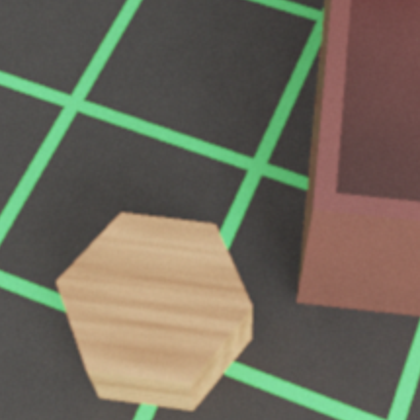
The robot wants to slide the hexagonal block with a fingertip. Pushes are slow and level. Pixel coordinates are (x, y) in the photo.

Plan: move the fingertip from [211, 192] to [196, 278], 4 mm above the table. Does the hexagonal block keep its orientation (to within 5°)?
No

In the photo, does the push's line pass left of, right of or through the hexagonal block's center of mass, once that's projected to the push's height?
Right of it

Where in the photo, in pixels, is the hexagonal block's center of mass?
[157, 311]

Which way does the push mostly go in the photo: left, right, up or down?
down
